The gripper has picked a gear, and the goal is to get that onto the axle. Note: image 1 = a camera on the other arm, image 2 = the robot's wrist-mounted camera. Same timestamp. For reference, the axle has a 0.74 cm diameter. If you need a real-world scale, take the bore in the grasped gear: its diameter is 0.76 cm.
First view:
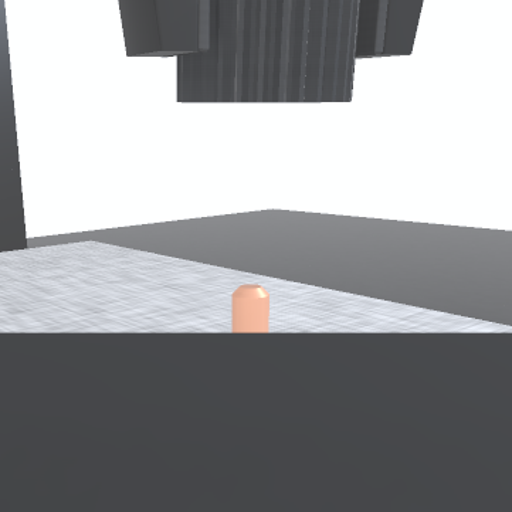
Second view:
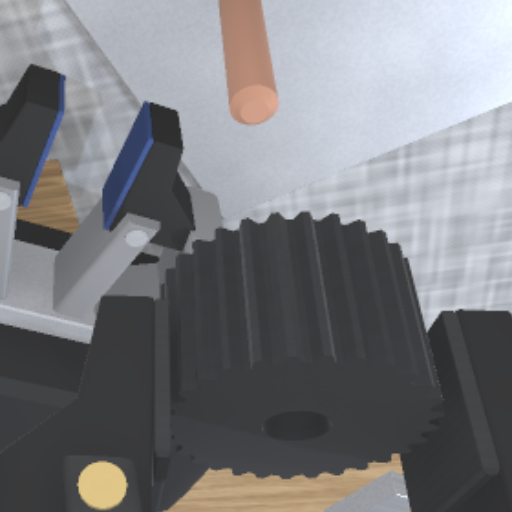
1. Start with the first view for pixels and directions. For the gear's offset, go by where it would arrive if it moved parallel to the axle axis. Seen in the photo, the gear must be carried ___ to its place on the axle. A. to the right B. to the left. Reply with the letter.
B
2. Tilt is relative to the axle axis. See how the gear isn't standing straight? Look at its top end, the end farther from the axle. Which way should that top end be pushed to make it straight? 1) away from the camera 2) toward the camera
1
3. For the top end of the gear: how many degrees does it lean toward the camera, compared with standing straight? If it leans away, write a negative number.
+3°
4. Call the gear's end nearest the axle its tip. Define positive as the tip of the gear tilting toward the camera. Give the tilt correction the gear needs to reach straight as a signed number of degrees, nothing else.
3
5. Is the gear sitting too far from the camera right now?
No
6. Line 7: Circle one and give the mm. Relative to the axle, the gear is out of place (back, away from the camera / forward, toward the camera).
Forward, toward the camera, 2 mm
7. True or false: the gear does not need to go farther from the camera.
False
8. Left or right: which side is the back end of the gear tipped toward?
Right
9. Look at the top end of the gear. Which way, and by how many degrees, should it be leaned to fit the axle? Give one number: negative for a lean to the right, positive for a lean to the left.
+2°
